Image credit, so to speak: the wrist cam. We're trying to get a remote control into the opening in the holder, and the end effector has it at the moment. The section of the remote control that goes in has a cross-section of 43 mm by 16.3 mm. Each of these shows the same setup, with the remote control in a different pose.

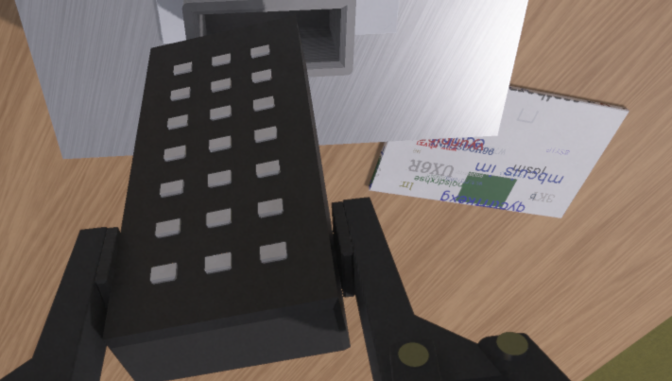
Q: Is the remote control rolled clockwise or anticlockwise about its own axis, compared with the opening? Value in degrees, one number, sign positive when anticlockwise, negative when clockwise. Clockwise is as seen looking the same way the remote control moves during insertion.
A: 11
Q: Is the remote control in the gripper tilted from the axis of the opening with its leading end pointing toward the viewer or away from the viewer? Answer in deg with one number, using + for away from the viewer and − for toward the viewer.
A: -6
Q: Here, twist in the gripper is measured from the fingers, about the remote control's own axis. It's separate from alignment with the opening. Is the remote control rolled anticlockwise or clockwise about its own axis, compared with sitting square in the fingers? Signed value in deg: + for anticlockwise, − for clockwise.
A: 7
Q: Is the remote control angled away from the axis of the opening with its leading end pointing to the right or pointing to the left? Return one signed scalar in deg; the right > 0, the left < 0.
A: 0
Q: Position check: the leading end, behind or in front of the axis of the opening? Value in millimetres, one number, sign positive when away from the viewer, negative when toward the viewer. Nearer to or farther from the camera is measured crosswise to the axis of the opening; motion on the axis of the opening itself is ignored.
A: -1.4
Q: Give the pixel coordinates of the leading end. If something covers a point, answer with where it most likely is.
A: [230, 53]
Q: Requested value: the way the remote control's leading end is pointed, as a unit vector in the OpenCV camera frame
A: [-0.07, -0.72, 0.69]

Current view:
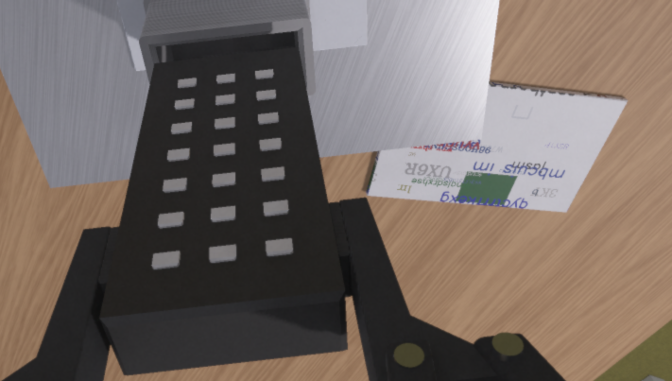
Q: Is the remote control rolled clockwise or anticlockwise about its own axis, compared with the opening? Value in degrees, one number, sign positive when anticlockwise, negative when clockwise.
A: 0
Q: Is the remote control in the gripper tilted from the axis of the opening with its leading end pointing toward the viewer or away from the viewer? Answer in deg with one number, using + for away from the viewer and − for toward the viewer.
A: 0
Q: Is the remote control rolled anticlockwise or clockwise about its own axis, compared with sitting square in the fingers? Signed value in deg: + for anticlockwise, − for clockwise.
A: 0
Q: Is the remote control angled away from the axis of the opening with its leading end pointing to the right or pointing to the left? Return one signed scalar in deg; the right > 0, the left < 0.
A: 0
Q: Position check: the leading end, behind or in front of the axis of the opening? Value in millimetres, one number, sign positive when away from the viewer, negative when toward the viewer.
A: 0.0
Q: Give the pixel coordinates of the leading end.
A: [230, 78]
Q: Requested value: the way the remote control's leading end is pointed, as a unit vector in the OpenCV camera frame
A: [-0.07, -0.64, 0.76]

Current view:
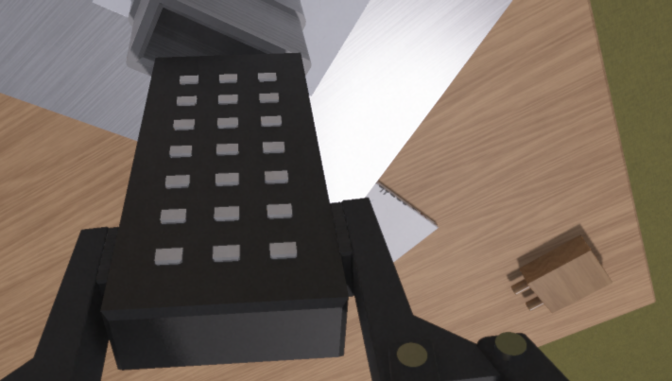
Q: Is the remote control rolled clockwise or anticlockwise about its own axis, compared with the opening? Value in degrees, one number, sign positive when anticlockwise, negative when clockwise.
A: 28
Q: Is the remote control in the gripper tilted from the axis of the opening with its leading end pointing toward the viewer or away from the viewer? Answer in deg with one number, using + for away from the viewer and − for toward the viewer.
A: 2
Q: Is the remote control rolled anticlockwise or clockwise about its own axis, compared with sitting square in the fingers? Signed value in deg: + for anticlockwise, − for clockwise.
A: -5
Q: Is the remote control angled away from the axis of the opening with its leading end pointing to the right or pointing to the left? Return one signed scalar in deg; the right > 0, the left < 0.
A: 2
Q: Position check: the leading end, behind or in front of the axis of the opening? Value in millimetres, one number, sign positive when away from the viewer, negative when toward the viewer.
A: 1.4
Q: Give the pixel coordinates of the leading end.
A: [230, 78]
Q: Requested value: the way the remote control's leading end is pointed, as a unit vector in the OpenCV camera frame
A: [-0.07, -0.64, 0.76]

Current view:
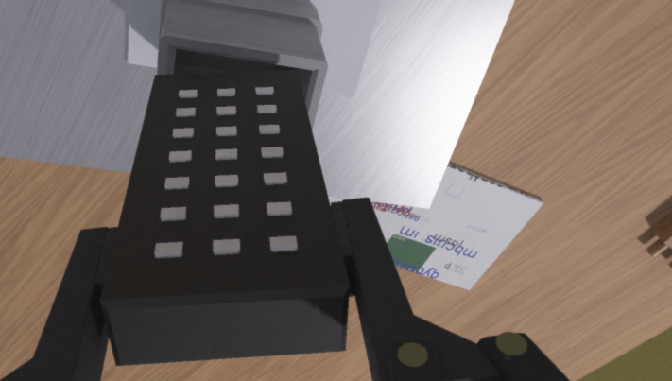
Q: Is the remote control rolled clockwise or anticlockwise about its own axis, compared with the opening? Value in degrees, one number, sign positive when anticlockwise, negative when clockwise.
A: 11
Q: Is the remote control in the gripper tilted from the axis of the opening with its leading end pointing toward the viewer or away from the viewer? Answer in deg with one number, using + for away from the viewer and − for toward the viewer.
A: 3
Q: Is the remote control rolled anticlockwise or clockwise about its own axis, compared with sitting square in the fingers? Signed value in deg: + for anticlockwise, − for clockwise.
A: -5
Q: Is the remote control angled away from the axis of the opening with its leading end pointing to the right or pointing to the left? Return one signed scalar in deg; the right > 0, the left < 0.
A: 0
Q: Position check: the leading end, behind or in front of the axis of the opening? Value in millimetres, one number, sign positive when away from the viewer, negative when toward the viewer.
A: -0.3
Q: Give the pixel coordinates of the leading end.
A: [228, 95]
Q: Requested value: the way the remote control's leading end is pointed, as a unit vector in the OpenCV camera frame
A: [-0.09, -0.58, 0.81]

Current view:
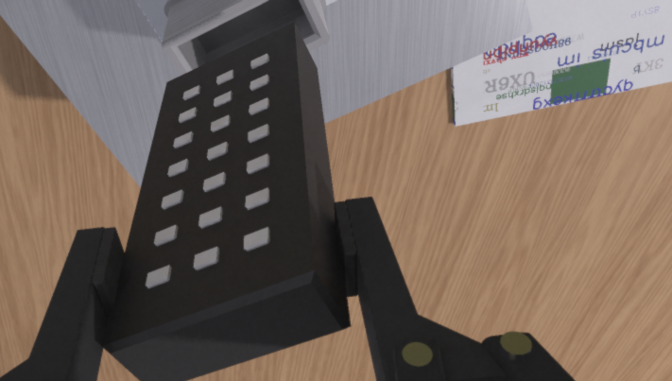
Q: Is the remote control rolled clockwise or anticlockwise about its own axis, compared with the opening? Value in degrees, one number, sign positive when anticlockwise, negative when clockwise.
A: 0
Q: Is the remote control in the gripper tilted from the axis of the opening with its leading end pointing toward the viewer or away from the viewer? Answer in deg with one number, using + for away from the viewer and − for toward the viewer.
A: -1
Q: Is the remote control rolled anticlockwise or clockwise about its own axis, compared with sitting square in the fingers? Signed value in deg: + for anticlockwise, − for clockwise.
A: 21
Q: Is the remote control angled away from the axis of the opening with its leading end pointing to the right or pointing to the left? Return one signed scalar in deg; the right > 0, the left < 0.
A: 2
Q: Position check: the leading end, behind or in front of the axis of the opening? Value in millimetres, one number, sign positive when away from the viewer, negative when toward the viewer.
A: -2.5
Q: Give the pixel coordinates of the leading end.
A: [241, 73]
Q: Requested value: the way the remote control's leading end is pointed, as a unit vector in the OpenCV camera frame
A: [-0.03, -0.66, 0.75]

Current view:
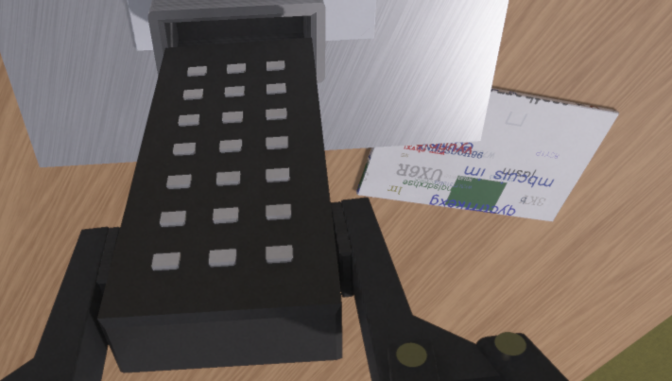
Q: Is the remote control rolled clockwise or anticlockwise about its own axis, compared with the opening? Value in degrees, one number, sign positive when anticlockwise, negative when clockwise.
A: 2
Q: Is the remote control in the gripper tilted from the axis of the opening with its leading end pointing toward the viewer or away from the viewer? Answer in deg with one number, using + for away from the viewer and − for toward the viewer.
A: -3
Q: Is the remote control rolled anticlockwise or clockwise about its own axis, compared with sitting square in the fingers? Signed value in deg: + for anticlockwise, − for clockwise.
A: -1
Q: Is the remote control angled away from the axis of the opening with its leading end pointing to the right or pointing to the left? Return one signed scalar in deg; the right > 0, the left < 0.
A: 2
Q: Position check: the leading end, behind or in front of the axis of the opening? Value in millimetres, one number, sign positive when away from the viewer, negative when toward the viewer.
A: 2.4
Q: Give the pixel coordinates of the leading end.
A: [241, 65]
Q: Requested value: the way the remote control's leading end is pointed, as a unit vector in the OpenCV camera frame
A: [-0.03, -0.68, 0.73]

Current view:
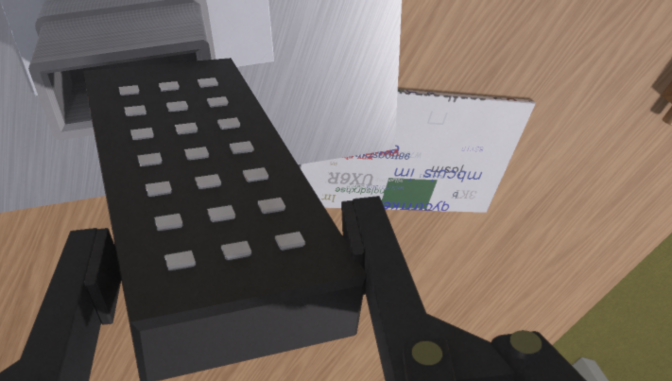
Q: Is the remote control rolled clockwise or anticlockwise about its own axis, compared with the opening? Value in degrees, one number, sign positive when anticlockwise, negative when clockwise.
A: -7
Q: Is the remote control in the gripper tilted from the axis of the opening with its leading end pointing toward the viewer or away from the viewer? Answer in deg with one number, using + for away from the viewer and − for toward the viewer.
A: 2
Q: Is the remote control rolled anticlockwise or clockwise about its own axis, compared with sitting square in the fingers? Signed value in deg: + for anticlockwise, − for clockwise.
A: -8
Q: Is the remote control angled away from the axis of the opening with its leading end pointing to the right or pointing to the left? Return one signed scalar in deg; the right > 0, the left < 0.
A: -8
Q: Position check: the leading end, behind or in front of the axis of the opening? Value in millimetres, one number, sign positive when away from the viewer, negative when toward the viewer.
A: -3.4
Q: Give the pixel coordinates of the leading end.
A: [161, 87]
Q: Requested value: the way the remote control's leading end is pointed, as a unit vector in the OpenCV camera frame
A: [-0.32, -0.60, 0.73]

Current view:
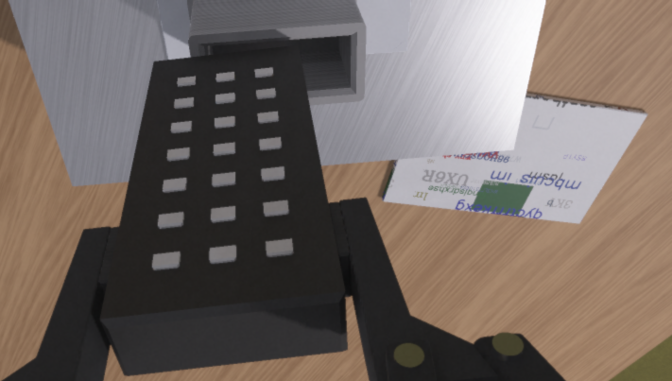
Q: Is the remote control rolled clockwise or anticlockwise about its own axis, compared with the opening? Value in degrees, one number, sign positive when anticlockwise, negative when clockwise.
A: 2
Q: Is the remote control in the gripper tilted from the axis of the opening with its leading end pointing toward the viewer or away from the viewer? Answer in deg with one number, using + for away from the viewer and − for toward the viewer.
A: 0
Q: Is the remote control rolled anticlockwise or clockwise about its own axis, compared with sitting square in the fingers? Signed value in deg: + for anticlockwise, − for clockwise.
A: 0
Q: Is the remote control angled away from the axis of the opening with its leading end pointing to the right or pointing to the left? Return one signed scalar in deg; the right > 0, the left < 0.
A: 0
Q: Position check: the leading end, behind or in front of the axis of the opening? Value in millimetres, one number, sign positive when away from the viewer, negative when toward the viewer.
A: 1.0
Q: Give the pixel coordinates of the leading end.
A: [230, 76]
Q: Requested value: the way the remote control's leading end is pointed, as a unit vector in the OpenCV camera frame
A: [-0.08, -0.65, 0.76]
